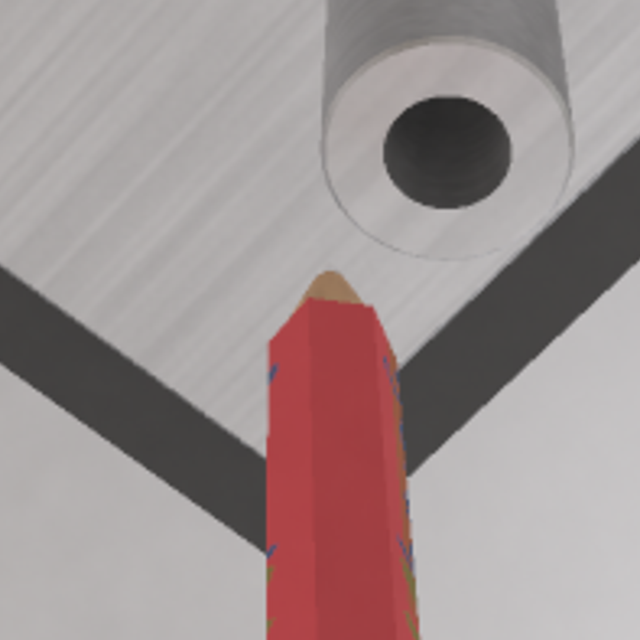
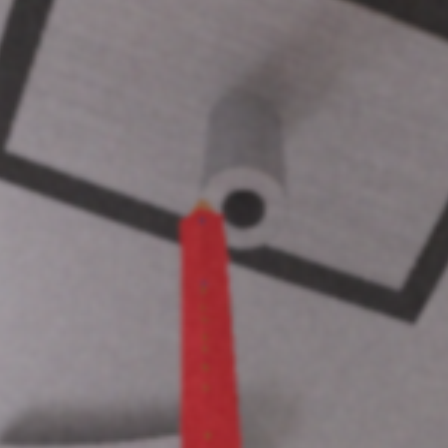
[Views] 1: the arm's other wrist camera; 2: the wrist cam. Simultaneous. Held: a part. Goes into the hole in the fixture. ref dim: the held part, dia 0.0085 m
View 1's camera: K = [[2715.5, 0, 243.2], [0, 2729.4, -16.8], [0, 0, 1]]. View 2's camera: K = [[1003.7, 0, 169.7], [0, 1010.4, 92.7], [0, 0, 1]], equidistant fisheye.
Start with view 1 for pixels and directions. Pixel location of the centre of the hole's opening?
[447, 153]
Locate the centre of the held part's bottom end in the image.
[328, 268]
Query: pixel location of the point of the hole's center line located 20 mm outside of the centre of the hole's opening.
[454, 305]
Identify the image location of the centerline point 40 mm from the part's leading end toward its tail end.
[342, 615]
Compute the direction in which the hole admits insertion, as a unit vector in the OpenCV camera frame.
[0.05, -0.42, 0.90]
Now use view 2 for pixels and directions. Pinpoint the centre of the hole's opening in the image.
[243, 209]
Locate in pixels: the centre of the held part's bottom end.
[202, 197]
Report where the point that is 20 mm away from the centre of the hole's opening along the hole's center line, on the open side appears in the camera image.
[243, 262]
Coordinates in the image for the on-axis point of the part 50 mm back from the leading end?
[208, 362]
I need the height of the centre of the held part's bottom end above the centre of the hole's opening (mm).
6.8 mm
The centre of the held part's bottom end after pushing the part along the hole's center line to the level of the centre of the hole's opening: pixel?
[203, 181]
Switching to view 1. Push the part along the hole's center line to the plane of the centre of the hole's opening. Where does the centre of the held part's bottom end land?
[330, 218]
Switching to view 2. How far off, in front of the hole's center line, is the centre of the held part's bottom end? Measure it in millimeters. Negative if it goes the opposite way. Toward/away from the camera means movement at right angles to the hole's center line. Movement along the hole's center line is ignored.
5.6
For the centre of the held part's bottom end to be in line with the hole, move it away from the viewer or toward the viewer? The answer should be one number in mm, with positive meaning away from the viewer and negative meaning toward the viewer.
5.6
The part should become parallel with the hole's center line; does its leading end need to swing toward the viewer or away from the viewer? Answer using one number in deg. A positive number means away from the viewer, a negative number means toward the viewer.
1
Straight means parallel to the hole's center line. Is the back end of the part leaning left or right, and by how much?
Right, 3°
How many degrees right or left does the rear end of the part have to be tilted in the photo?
3° left.
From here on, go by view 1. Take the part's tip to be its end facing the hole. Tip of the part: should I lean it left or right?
Right.
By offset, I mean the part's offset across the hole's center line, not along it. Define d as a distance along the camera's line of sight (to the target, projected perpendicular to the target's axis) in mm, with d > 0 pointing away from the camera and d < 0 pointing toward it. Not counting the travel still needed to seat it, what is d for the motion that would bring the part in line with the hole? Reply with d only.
-5.2
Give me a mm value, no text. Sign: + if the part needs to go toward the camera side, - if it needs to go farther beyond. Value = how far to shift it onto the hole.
5.2
